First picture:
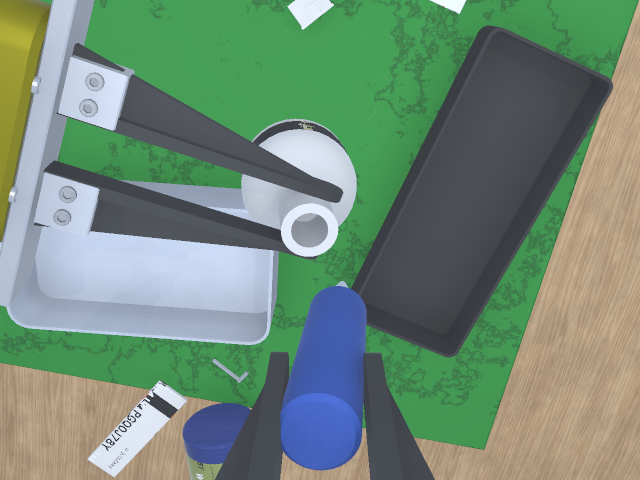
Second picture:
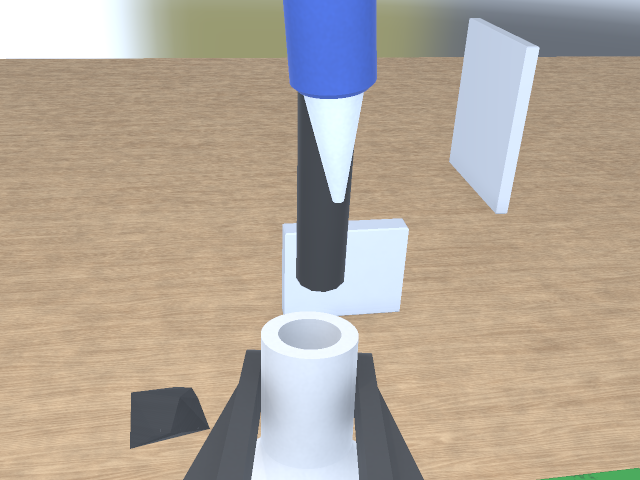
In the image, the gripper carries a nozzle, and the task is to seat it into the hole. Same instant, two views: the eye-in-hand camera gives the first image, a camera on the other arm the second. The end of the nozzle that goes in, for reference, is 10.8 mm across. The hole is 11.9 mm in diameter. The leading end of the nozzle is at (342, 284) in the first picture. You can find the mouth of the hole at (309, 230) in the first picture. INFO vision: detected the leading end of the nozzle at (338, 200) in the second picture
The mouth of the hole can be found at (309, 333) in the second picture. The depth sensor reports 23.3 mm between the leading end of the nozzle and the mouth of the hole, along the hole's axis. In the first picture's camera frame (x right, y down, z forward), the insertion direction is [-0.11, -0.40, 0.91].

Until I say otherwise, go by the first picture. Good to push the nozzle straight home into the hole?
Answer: No. Tilt the nozzle's tail end 8° right and 12° to the far side, pivoting on its leading end. Shift the nozzle 5.3 mm left and 9.2 mm to the near side. Then guide it straight in.
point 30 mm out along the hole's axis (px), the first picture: (319, 272)
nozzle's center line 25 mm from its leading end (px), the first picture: (337, 315)
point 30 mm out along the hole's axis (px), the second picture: (314, 177)
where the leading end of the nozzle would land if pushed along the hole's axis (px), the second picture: (333, 311)
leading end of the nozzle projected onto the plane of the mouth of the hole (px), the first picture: (332, 251)
